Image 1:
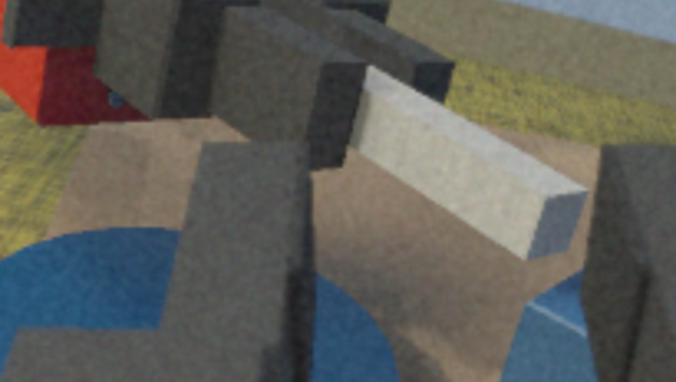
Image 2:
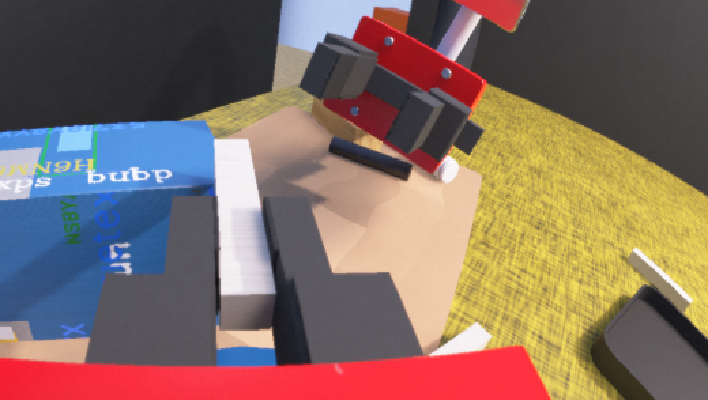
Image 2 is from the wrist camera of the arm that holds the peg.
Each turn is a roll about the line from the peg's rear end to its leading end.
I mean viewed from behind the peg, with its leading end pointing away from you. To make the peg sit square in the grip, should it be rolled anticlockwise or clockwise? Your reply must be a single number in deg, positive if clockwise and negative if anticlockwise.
0

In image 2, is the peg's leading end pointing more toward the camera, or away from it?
Away
